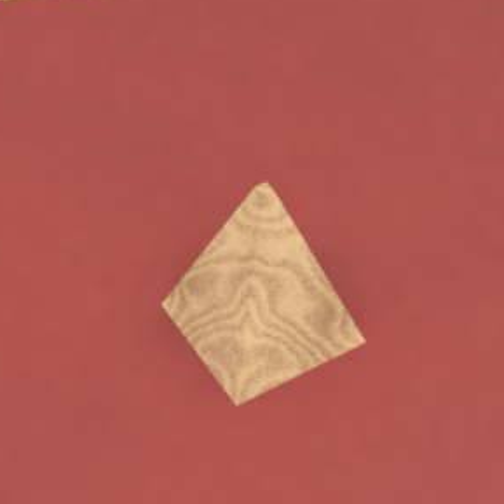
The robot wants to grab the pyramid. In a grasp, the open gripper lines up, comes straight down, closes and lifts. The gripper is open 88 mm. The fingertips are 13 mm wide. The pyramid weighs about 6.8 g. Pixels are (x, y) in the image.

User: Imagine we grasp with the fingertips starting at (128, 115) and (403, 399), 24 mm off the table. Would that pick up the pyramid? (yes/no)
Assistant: yes
